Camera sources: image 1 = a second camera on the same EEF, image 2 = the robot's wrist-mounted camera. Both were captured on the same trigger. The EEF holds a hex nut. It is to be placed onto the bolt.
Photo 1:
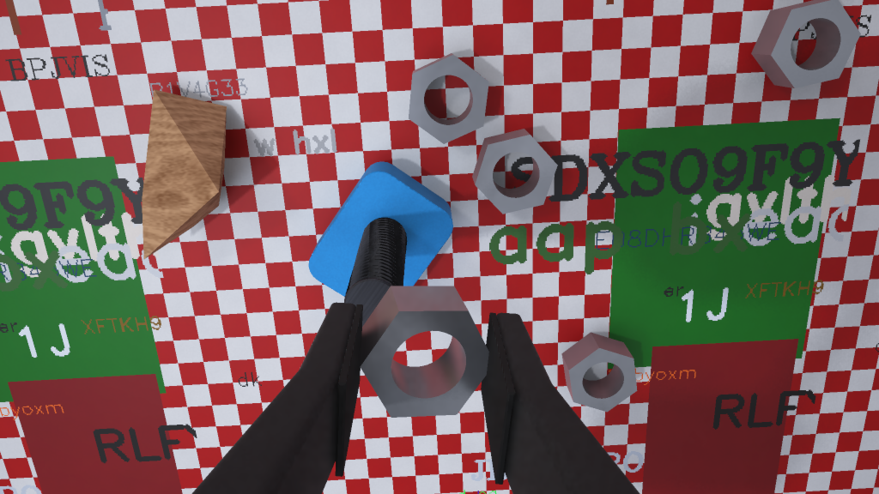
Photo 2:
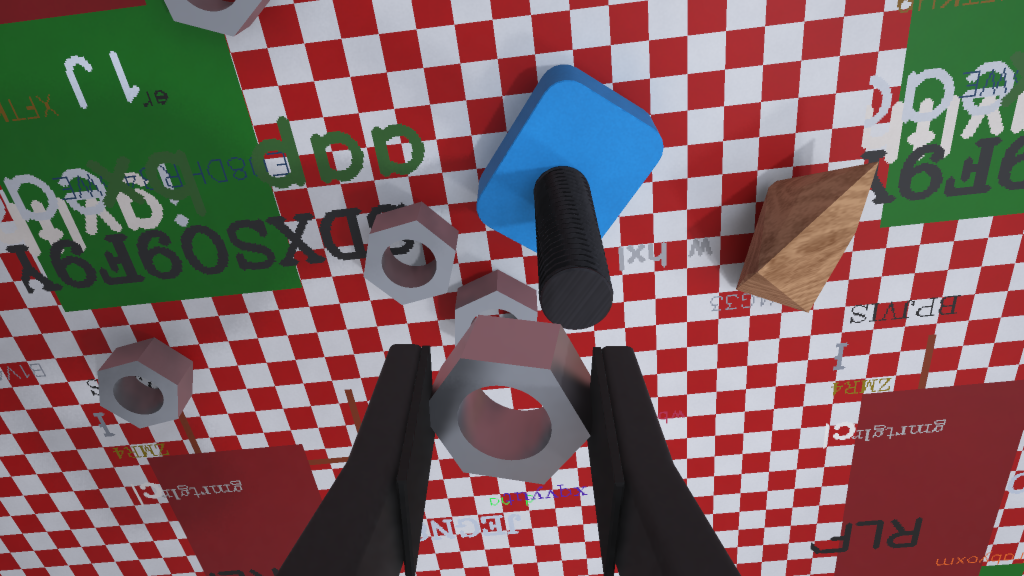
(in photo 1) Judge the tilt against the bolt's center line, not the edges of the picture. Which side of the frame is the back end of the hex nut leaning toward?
Right
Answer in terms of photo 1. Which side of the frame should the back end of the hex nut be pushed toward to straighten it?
Left
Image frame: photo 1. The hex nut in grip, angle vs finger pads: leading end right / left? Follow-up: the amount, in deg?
Left, 10.3°
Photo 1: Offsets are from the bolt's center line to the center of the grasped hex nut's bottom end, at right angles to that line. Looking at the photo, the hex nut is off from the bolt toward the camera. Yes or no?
Yes
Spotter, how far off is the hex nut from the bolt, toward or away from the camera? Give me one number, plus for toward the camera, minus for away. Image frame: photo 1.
+4 mm
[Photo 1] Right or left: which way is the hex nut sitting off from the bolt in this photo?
right
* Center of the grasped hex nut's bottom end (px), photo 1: (418,335)
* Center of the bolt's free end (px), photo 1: (372,305)
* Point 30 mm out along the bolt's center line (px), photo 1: (362,361)
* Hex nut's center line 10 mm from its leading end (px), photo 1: (426,356)
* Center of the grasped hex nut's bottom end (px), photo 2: (518,375)
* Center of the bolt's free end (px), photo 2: (576,300)
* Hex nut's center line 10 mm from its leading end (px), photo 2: (508,410)
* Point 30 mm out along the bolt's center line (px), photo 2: (588,390)
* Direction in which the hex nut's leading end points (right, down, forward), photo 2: [0.18, -0.50, 0.84]
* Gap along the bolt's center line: 22 mm
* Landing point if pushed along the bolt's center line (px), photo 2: (517,312)
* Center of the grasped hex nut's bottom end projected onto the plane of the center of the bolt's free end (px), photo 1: (418,298)
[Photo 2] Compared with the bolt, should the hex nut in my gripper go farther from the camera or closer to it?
It should go closer to the camera.
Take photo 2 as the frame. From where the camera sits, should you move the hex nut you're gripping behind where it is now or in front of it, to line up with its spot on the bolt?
In front
